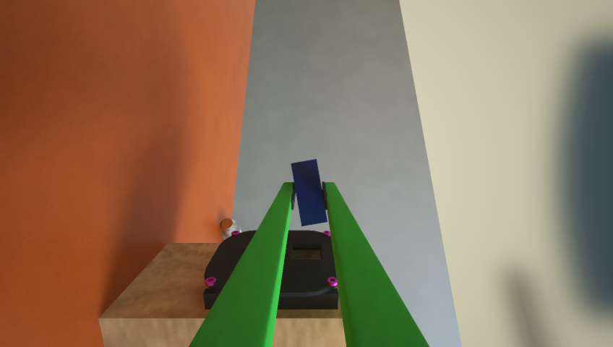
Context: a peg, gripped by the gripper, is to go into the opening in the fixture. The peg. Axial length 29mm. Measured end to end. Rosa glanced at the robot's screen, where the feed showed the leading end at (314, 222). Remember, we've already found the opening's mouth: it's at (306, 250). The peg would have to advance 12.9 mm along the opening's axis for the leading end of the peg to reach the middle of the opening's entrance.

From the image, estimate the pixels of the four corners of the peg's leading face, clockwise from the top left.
(302, 223), (326, 219), (327, 222), (301, 226)

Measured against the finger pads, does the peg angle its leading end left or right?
Right

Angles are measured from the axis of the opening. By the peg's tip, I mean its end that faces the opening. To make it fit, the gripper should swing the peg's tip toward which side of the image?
Left

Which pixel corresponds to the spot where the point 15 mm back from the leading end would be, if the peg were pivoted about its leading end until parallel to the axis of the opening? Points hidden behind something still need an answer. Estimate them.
(314, 192)

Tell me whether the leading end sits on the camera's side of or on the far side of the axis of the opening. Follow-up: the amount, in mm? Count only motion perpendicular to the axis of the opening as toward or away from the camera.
3.1 mm to the far side

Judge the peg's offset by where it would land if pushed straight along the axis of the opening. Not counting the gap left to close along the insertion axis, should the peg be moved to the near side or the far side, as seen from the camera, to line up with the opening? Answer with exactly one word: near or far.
near

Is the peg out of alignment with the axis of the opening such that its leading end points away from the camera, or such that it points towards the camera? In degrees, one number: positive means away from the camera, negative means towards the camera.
-18

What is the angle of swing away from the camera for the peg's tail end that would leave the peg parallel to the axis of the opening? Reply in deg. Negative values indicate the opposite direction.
-18

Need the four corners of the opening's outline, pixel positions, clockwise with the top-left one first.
(292, 243), (319, 243), (320, 258), (291, 258)

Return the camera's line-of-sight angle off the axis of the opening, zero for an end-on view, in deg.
60

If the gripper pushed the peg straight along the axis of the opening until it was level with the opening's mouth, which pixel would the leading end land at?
(314, 247)

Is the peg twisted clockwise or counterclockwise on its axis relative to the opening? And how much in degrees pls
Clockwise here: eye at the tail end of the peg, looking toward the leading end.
0°
